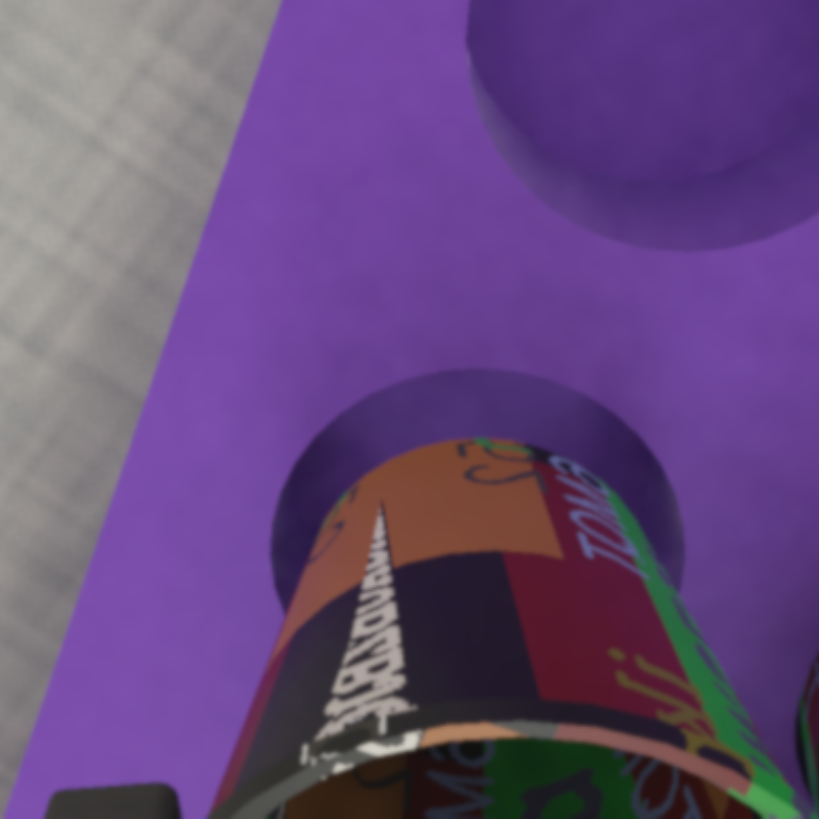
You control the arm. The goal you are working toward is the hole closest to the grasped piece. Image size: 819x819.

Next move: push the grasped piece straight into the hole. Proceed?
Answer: Yes. It's lined up and straight, so guide it straight in.
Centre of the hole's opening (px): (476, 556)
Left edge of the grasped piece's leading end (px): (307, 602)
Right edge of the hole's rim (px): (685, 544)
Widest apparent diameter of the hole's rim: 414 px
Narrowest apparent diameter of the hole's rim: 359 px
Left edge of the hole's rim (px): (271, 568)
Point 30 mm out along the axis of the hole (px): (494, 791)
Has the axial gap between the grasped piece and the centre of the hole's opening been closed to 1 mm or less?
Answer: No
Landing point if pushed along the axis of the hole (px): (476, 556)
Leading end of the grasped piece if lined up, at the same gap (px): (479, 593)
